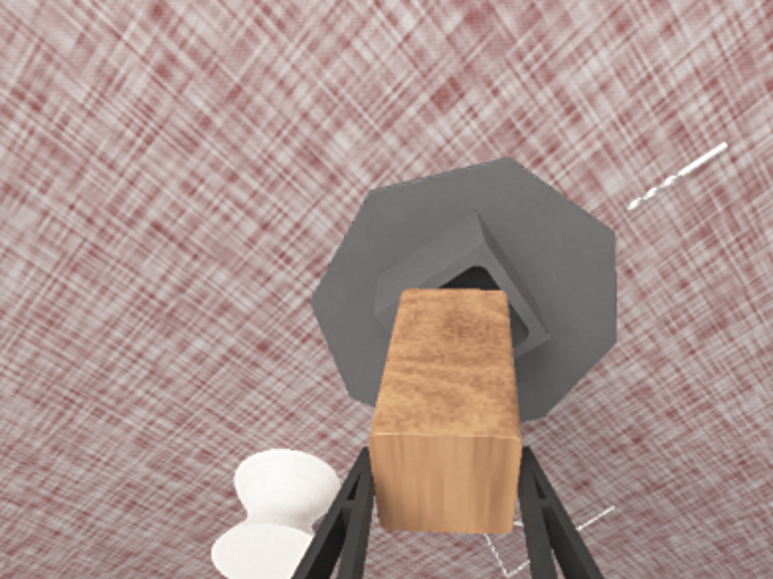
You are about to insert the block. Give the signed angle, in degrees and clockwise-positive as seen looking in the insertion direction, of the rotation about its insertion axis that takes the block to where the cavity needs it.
-34°
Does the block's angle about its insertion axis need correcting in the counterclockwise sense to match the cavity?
Yes.
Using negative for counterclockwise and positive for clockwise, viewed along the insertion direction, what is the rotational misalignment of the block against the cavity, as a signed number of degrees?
+34°
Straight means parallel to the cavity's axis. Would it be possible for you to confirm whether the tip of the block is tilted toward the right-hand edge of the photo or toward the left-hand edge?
It is tilted toward the right-hand edge.
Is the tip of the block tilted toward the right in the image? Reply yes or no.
yes
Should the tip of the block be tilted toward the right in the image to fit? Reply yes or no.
no
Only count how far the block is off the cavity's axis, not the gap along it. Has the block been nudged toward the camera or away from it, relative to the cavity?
Toward it
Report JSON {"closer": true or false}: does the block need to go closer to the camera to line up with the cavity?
{"closer": false}
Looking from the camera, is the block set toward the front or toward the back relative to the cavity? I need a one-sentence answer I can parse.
It is set toward the front.
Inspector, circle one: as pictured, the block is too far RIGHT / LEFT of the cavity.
Left
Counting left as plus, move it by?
-5 mm
